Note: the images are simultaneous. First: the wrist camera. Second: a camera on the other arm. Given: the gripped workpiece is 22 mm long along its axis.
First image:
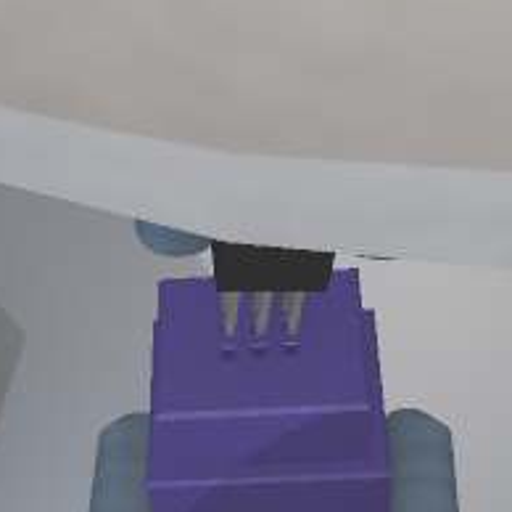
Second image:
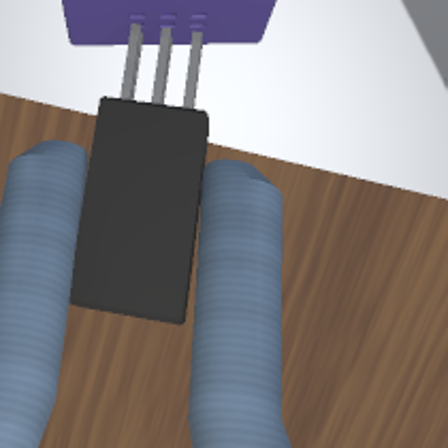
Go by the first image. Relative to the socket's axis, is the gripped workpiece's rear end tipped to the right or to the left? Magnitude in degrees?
Right, 9.8 degrees
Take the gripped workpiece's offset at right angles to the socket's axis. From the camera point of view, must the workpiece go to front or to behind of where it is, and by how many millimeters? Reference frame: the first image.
To front, 1.5 mm
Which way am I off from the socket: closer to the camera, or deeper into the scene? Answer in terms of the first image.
Deeper into the scene.
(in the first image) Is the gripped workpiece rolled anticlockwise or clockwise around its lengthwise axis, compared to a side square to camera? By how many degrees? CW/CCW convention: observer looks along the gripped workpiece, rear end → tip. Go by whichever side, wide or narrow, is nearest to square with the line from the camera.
Anticlockwise, 12.7 degrees
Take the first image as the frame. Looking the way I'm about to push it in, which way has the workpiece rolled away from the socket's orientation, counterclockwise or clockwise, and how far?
Counterclockwise, 4.6°.
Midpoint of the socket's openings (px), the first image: (259, 338)
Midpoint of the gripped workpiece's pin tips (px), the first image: (258, 319)
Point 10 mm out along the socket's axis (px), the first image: (251, 257)
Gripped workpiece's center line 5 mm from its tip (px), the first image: (265, 278)
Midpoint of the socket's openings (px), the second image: (167, 20)
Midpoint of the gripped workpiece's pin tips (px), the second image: (167, 33)
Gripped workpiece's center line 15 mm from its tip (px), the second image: (141, 216)
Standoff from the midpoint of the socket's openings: 0.7 mm
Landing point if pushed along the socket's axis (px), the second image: (167, 25)
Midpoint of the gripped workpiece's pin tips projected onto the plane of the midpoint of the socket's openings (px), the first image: (259, 324)
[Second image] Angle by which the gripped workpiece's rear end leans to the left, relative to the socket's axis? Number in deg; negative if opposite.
9.8
